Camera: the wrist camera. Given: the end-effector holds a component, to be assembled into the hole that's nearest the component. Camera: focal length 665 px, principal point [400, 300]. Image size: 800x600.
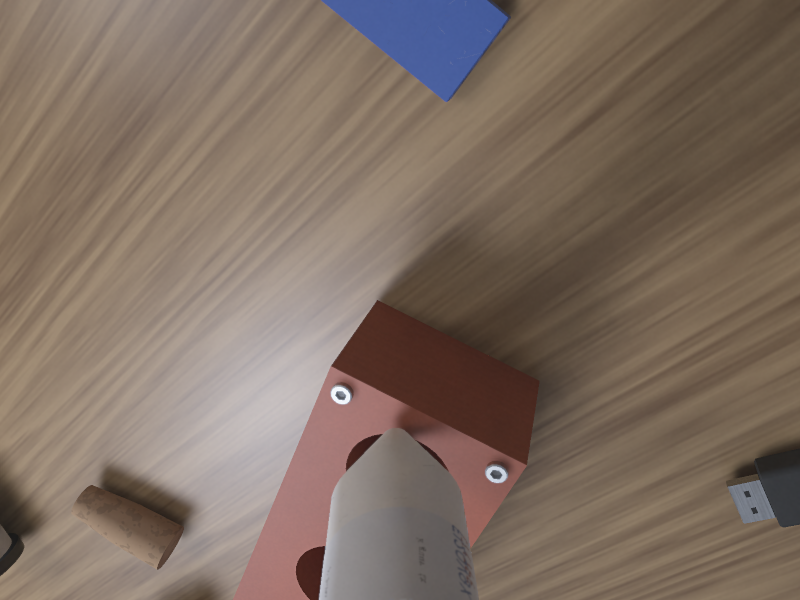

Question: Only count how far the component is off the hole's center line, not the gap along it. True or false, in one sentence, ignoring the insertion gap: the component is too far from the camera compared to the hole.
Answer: False, it is not too far from the camera.
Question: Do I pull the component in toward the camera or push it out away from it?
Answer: Push it out away from the camera, 14.5 mm.
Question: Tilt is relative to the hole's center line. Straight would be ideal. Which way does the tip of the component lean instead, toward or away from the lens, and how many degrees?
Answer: Away from the lens, 9°
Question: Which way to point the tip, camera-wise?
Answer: Toward the camera.
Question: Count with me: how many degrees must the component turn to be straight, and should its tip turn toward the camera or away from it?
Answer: 9 degrees, toward the camera.
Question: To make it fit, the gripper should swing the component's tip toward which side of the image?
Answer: Right
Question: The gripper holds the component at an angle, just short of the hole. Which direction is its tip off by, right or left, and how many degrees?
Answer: Left, 14 degrees
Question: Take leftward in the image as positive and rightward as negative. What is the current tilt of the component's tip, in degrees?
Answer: 14°
